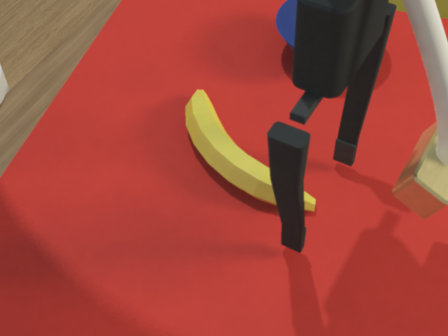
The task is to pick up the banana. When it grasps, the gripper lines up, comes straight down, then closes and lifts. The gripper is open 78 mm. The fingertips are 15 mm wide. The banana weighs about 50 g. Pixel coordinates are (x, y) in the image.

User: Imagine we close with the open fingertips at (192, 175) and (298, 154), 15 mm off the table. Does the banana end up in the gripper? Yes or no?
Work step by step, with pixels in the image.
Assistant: Way in: clear.
The fingers overlap it by 8 mm from their tips.
They meet a corner or a slope.
That's too steep for friction to hold.
Answer: No
